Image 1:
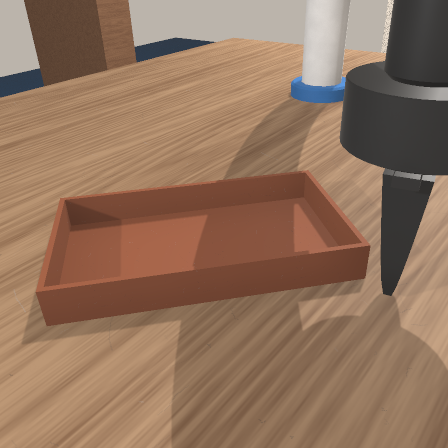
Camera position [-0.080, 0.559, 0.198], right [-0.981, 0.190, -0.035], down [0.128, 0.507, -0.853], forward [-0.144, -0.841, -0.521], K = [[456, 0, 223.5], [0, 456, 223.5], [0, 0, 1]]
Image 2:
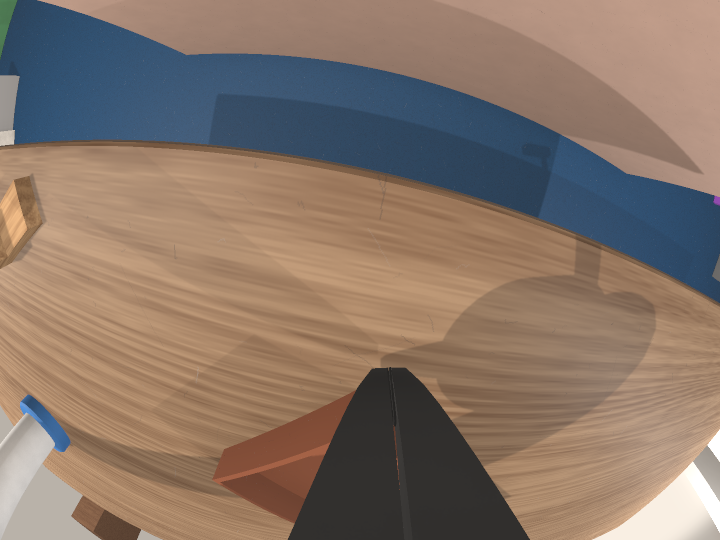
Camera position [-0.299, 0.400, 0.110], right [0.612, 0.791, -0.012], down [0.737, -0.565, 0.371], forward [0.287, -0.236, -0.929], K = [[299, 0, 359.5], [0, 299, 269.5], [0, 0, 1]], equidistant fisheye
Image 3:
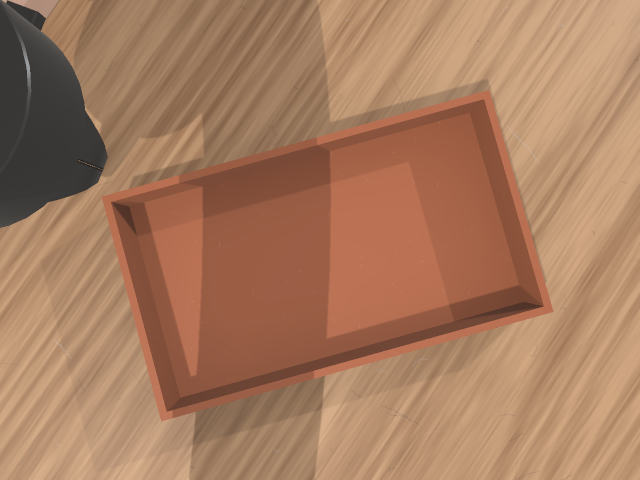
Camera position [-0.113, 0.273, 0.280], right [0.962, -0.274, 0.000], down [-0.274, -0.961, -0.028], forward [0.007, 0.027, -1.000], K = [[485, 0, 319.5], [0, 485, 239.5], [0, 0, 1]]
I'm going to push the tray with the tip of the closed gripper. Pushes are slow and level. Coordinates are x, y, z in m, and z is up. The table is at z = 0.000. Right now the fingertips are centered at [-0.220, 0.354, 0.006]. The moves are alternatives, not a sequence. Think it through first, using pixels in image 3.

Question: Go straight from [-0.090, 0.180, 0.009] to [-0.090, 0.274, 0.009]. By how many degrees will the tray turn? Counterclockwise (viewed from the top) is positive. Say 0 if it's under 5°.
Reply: Center of mass: [326, 254]
Path: [406, 404] to [360, 241]
Looking along the push, its line passes 0.020 m right of the center of mass.
Pushing on the right turns it counterclockwise.
Answer: 25

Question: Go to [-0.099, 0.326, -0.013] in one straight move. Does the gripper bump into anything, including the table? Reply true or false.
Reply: Path of the gripper's tip: [99, 168] to [318, 162]
Height above the table: 0.006 m to -0.013 m
After 0.021 m, a finger hits the tray at [119, 191].
Answer: true

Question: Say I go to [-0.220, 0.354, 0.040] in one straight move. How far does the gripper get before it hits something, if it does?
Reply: Path of the gripper's tip: [99, 168] to [68, 156]
Height above the table: 0.006 m to 0.040 m
Nothing is in the way.
Answer: All the way

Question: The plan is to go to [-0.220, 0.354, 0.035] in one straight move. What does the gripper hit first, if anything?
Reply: Path of the gripper's tip: [99, 168] to [74, 158]
Height above the table: 0.006 m to 0.035 m
Nothing is in the way.
Answer: Nothing

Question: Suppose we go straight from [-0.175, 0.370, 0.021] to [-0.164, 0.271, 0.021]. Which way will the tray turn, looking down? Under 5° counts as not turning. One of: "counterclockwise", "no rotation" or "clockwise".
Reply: Center of mass: [326, 254]
Path: [161, 112] to [230, 282]
Looking along the push, its line passes 0.053 m right of the center of mass.
Pushing on the right turns it counterclockwise.
Answer: counterclockwise

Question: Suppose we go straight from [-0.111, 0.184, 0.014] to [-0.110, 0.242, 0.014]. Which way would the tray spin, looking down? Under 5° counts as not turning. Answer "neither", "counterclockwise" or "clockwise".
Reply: Center of mass: [326, 254]
Path: [369, 410] to [340, 306]
The line of the push goes through the center of mass.
That leaves almost no lever to turn it.
Answer: neither

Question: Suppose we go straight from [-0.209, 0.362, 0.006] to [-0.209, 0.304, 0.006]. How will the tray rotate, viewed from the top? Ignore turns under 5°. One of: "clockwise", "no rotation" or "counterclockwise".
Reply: Center of mass: [326, 254]
Path: [116, 149] to [141, 246]
Looking along the push, its line passes 0.099 m right of the center of mass.
Pushing on the right turns it counterclockwise.
Answer: counterclockwise

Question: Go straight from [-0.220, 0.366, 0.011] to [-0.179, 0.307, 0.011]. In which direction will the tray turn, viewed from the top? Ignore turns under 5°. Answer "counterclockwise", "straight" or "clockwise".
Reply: Center of mass: [326, 254]
Path: [91, 145] to [189, 227]
Looking along the push, its line passes 0.037 m right of the center of mass.
Pushing on the right turns it counterclockwise.
Answer: counterclockwise
